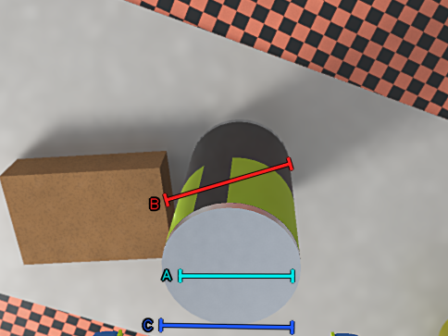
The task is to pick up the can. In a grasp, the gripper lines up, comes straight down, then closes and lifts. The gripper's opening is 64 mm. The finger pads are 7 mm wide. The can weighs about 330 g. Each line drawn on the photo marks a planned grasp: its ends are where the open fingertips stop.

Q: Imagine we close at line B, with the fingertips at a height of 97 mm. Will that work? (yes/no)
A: no
